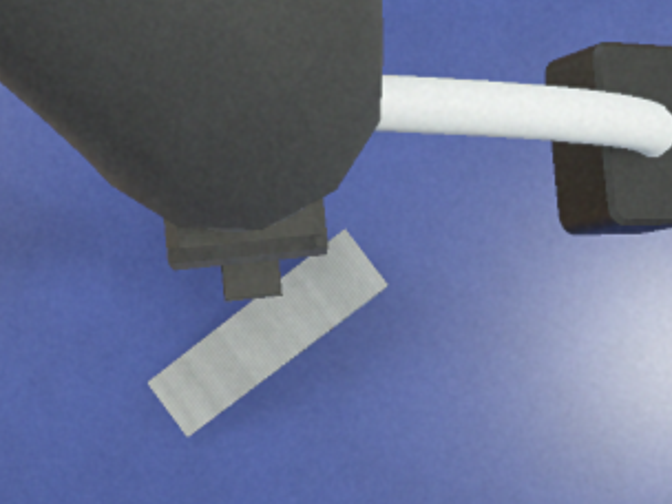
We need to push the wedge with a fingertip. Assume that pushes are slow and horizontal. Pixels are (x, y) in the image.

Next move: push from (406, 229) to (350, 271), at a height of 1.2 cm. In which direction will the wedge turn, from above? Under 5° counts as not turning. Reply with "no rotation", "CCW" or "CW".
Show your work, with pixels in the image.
In the image, it goes mostly left.
The center of mass is at (292, 315).
The push's line passes through the center of mass.
Pushing left, through the center of mass, slides it with almost no turn.
Answer: no rotation
